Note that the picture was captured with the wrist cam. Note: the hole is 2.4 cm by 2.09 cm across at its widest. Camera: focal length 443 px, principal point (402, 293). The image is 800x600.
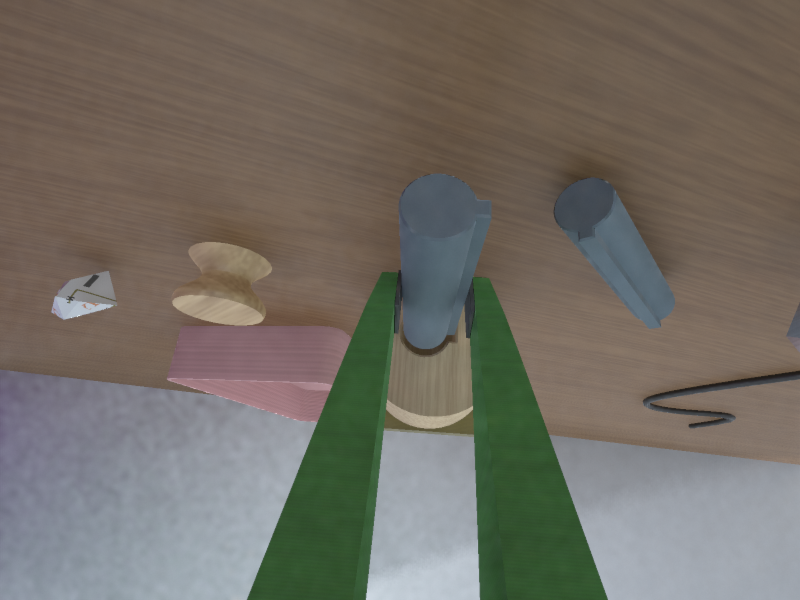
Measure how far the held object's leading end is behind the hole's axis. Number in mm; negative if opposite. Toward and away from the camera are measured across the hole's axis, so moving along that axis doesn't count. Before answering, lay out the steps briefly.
Tip at (425, 328), hole at (425, 331)
Gap along the axis ≈ 3.2 mm
Pushed straight in, it lands at (425, 330)
Its miss has a component of 1.4 px away from the viewer
Scale that way ≈ 2.16 px/mm
Offset = 1.4 / 2.16 = 0.6 mm
So: 0.6

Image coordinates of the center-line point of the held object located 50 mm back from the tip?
(430, 281)

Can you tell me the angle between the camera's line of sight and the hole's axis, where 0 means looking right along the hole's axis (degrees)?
18 degrees

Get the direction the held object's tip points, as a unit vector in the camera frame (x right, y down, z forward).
[0.01, 0.38, 0.92]

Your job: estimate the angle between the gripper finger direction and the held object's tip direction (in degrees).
64 degrees

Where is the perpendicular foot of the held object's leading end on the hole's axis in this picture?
(425, 329)

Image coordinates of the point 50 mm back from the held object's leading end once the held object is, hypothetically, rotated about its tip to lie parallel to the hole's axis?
(430, 281)

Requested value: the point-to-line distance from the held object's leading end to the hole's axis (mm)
0.7 mm

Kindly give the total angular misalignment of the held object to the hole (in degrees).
0 degrees
